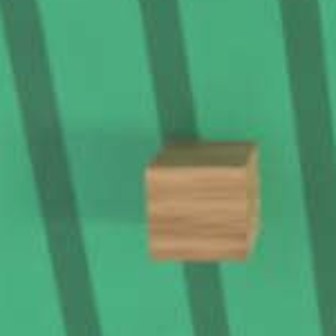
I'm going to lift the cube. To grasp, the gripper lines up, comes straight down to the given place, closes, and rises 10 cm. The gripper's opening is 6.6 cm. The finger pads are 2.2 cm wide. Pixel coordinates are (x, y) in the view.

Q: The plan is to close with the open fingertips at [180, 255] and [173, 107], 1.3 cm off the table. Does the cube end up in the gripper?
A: Yes.
